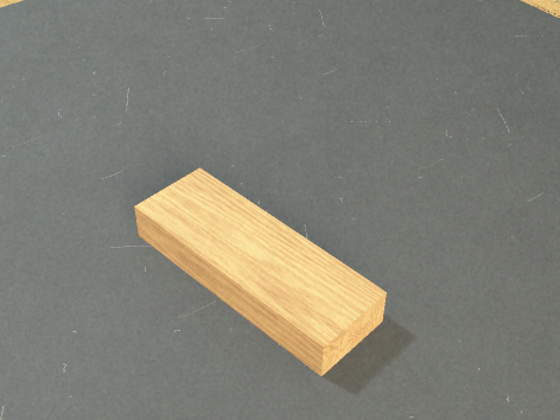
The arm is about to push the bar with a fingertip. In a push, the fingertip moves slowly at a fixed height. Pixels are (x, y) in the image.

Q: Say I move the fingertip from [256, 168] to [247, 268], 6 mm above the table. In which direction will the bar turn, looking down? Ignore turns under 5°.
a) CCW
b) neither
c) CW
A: a
